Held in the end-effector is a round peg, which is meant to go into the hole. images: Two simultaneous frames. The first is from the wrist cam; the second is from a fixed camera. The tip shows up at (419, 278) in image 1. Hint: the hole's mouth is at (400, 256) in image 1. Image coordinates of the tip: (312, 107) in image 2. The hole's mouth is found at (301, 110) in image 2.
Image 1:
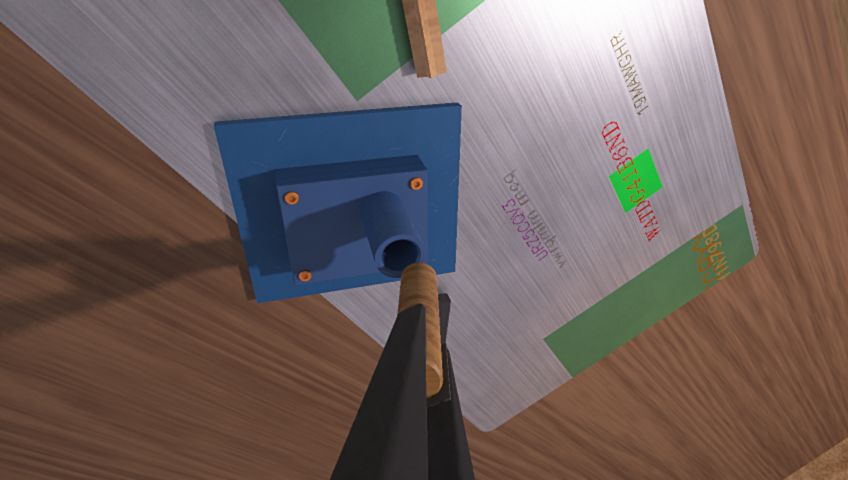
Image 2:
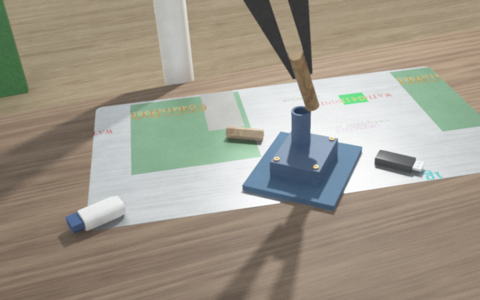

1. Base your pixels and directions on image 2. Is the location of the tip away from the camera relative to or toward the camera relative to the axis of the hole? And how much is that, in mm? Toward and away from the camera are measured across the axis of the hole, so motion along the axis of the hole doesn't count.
away, 3.3 mm
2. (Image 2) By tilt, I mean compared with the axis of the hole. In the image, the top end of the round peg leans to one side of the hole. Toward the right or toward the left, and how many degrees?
Toward the left, 15°
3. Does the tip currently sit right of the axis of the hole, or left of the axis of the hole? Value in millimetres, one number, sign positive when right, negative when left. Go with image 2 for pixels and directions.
+11.5
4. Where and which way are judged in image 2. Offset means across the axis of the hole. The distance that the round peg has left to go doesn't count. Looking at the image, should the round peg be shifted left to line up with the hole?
Yes
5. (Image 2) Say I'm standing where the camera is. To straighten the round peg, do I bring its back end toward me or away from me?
Away
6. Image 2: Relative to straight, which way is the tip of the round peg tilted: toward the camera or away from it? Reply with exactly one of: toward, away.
away
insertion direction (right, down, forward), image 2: [0.05, 0.83, 0.56]
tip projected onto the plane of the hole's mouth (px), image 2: (312, 108)
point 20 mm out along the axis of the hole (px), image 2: (301, 92)
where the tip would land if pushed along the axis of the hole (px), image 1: (417, 275)
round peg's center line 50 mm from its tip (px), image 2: (300, 67)
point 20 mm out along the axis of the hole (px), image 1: (412, 287)
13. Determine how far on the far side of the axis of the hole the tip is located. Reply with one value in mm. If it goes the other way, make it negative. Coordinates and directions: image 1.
+11.4
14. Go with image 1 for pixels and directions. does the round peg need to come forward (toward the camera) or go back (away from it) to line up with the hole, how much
forward, 11.4 mm
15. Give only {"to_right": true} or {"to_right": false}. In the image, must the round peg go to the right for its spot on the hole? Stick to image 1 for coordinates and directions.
{"to_right": false}
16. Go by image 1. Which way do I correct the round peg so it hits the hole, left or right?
left
